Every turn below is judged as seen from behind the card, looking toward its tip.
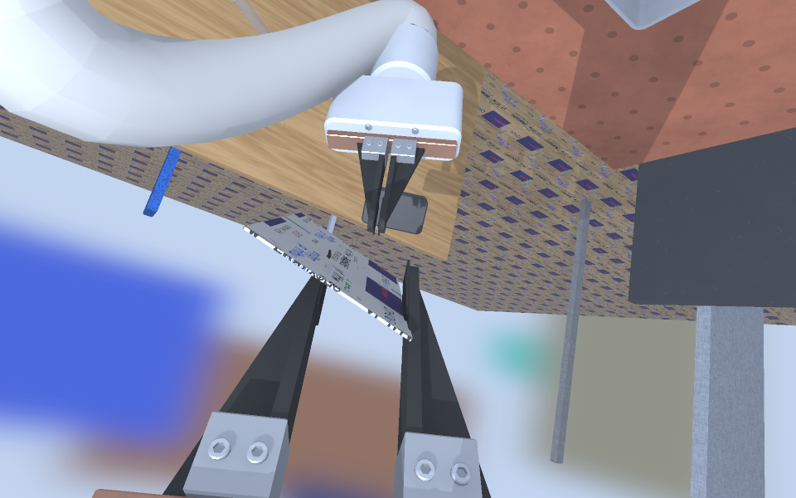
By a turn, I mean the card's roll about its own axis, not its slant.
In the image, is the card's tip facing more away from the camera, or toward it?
away
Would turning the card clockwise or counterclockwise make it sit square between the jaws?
counterclockwise
